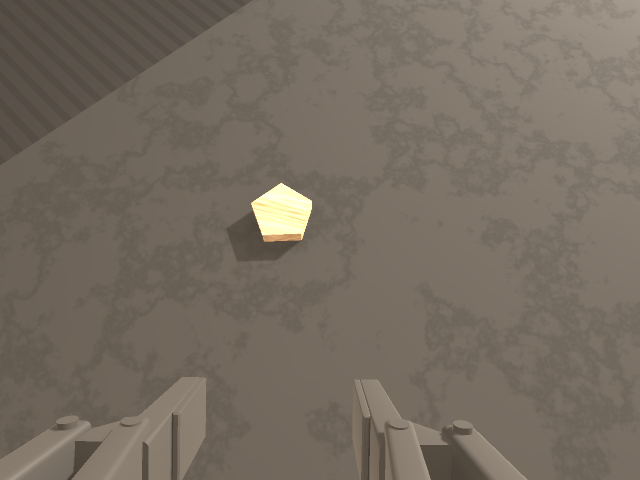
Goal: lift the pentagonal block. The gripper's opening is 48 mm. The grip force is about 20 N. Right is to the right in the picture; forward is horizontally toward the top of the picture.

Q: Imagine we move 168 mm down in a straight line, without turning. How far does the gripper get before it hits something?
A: About 152 mm
